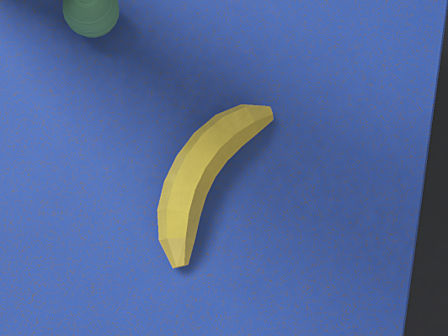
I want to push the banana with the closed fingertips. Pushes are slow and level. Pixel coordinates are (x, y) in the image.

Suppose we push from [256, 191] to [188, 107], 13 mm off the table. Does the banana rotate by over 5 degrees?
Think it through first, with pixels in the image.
In the image, it goes mostly up.
The center of mass is at [203, 170].
The push's line passes right of the center of mass.
Pushing up, right of the center of mass, turns it counterclockwise.
Answer: Yes.
